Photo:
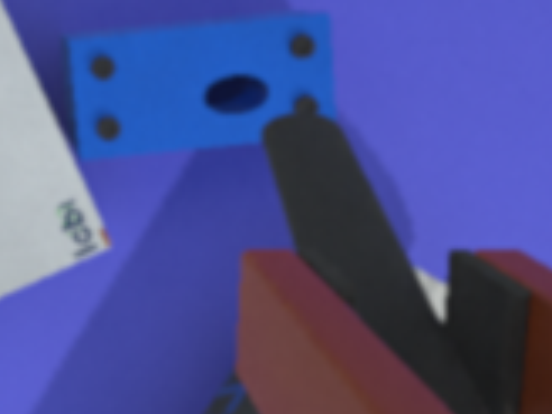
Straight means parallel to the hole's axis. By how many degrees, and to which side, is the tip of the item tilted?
7° to the right
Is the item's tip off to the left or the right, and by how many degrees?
The right, 7°
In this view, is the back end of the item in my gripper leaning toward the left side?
Yes
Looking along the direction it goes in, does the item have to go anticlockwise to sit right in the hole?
Yes
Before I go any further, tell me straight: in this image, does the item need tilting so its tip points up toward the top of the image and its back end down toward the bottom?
No
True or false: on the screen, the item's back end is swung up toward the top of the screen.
False
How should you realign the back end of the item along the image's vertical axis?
Tilt it up
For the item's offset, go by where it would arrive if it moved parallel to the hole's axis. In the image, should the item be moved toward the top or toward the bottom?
Top
